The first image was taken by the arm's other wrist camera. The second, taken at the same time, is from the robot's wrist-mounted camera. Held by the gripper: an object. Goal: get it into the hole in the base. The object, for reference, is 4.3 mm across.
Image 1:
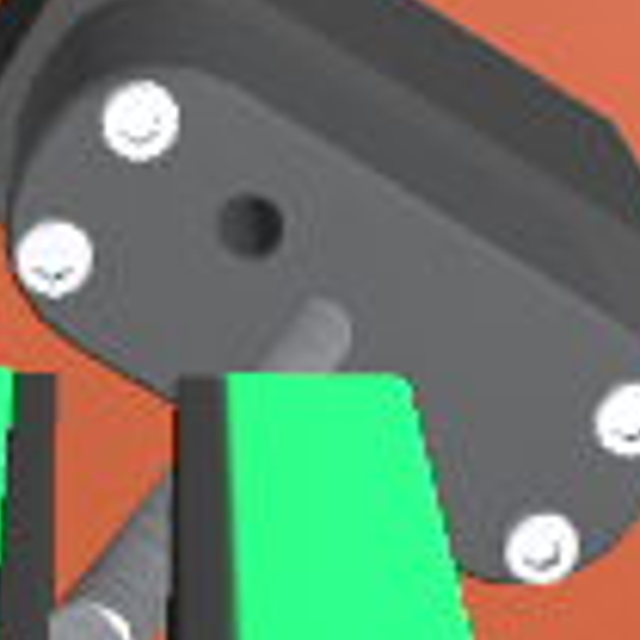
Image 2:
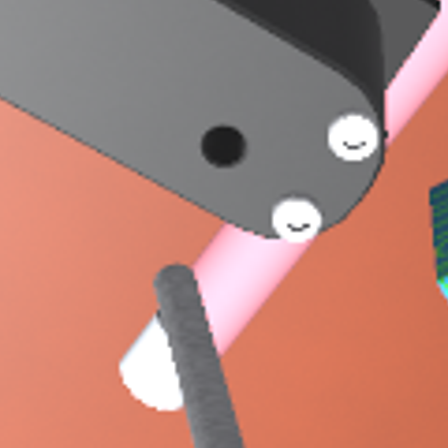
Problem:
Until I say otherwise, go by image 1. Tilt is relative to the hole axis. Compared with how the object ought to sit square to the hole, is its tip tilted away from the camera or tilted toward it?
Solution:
Away from the camera
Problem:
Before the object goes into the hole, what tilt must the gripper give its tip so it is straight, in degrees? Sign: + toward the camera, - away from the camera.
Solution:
+7°
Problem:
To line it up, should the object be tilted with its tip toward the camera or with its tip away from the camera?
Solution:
Tilt it 7° with its tip toward the camera.
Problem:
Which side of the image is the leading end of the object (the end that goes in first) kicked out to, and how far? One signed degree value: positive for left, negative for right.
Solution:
-12°
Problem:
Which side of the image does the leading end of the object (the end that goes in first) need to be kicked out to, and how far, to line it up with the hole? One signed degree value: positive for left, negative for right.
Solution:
12°
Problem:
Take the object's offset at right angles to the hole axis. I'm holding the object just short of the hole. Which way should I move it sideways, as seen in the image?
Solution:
Left.
